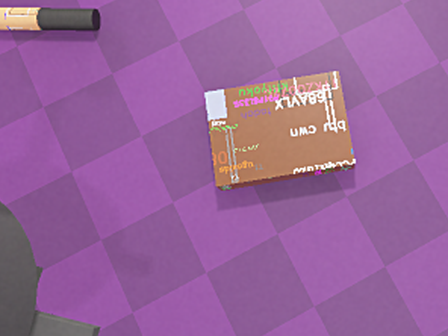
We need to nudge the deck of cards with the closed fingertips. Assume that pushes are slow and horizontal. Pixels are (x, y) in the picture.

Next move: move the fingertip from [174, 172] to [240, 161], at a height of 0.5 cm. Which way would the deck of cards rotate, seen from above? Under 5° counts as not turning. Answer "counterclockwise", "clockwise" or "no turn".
counterclockwise
